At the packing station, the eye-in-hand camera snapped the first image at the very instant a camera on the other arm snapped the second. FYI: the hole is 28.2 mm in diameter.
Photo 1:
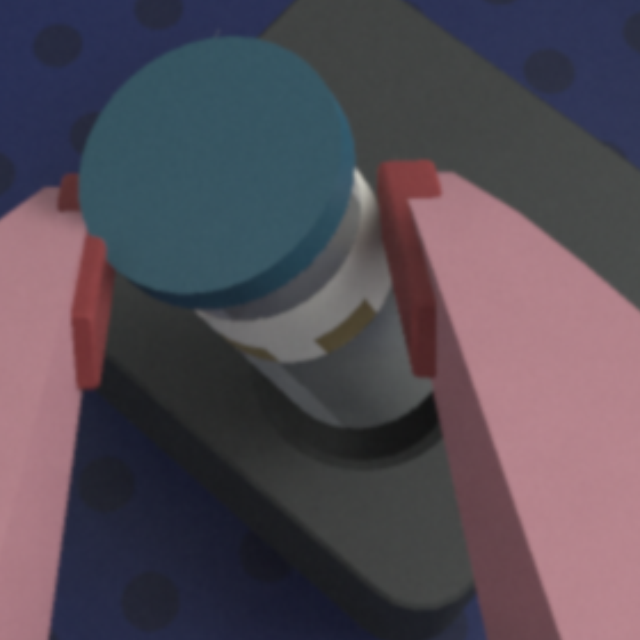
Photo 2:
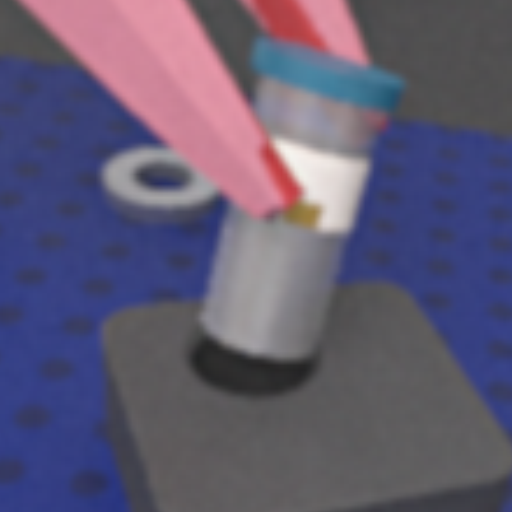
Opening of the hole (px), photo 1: (359,361)
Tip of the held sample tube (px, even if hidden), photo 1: (363,340)
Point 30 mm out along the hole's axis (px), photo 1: (370,288)
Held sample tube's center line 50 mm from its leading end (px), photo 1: (243,202)
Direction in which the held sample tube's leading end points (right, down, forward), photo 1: [0.37, 0.43, 0.82]
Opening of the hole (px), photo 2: (252,353)
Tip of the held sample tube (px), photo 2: (258,337)
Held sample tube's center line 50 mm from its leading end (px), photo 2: (315,119)
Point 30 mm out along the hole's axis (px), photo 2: (260,241)
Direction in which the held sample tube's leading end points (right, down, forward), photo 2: [-0.28, 0.87, 0.41]
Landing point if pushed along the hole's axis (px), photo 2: (257,356)
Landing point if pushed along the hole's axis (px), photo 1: (361,352)
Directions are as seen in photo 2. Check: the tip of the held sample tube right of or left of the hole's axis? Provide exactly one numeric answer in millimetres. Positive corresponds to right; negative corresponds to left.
1.0
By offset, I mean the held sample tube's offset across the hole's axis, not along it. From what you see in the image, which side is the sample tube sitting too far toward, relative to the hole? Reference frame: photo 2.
The right
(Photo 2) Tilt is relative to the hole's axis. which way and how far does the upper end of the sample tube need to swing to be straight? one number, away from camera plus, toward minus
-16°
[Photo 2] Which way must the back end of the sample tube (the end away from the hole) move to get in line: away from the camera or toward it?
Toward it
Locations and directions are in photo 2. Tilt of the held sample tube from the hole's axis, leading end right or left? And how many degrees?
Left, 10 deg
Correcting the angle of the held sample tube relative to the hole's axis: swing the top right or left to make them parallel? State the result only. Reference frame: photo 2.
Left
